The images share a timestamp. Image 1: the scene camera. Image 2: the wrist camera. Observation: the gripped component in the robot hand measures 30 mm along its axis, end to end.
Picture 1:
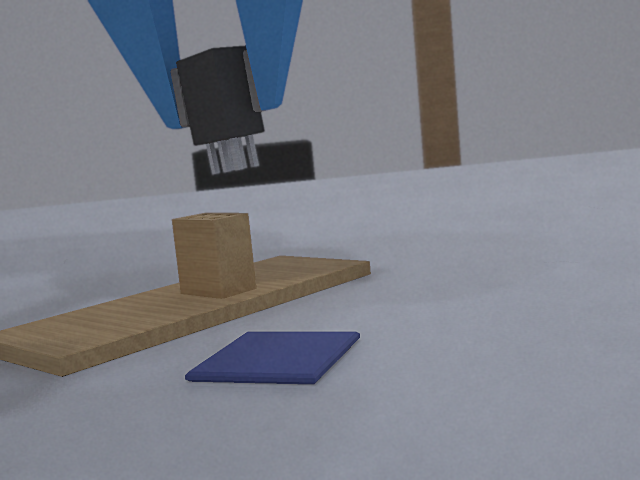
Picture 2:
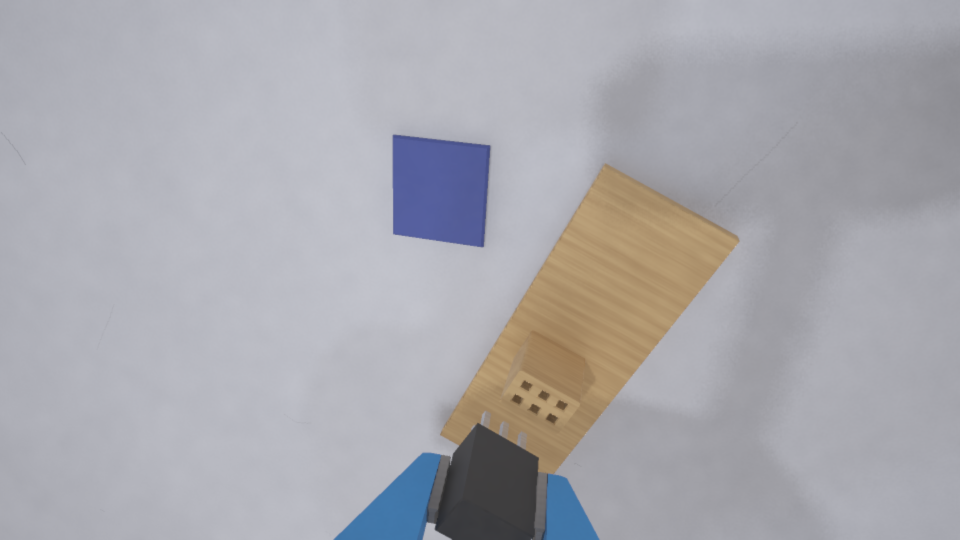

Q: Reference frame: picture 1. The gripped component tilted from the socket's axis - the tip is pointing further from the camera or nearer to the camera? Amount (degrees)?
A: Nearer, 2°

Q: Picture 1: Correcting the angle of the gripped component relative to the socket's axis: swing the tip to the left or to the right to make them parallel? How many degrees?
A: Left, 5°

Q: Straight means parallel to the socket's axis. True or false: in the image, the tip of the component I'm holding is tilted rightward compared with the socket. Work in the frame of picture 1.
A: True

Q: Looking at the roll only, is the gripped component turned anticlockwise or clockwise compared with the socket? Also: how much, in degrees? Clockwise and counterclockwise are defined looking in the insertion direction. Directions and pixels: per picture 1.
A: Clockwise, 5°

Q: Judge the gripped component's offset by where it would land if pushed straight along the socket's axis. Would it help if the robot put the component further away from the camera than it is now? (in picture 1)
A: Yes

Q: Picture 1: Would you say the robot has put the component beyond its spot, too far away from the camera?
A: No

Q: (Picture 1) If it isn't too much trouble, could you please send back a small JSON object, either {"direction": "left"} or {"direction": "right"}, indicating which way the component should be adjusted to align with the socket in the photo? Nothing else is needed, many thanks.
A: {"direction": "left"}

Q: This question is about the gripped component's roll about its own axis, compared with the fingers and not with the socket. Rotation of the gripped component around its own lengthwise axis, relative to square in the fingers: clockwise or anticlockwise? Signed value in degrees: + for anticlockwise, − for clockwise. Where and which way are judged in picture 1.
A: -25
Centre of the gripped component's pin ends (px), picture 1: [235, 170]
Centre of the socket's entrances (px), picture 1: [209, 216]
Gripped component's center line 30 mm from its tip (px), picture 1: [211, 53]
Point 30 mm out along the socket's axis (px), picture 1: [196, 99]
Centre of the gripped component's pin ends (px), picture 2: [499, 431]
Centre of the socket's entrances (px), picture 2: [539, 402]
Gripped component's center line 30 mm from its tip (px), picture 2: [483, 534]
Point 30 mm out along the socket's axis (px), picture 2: [519, 491]
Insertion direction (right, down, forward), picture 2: [0.23, -0.41, 0.88]
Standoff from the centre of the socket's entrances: 11 mm
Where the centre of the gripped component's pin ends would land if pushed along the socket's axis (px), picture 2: [507, 402]
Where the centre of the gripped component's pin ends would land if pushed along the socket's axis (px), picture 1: [240, 213]
